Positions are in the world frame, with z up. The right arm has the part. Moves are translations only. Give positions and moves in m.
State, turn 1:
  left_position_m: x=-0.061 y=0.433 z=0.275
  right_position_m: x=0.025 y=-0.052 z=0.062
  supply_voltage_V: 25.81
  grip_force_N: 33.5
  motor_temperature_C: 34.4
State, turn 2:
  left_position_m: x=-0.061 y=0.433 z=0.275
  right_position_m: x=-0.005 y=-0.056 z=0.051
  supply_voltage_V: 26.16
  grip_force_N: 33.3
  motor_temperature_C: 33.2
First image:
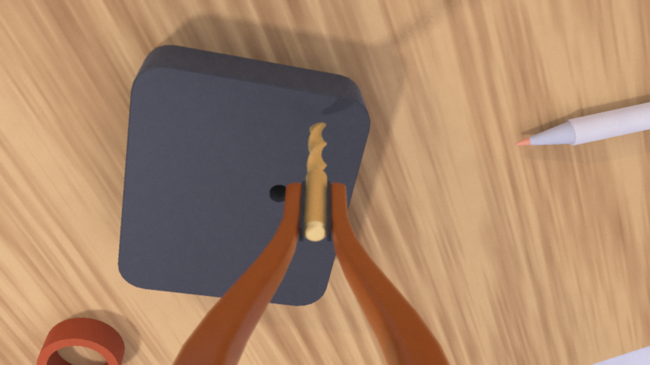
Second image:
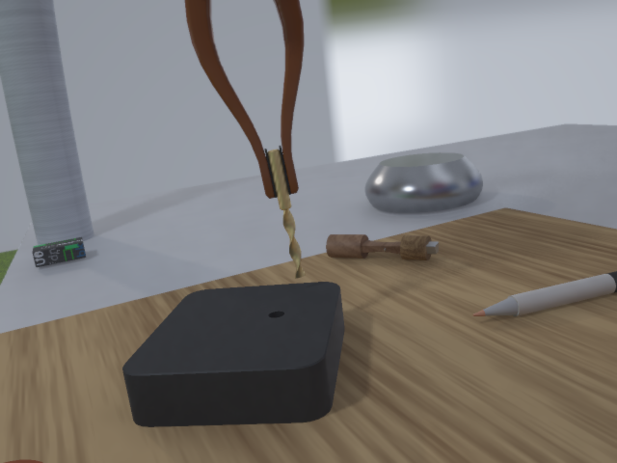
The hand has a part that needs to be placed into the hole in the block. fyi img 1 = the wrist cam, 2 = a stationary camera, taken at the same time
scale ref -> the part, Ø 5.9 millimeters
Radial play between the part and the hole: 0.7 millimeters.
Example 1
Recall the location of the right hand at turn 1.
x=0.025 y=-0.052 z=0.062
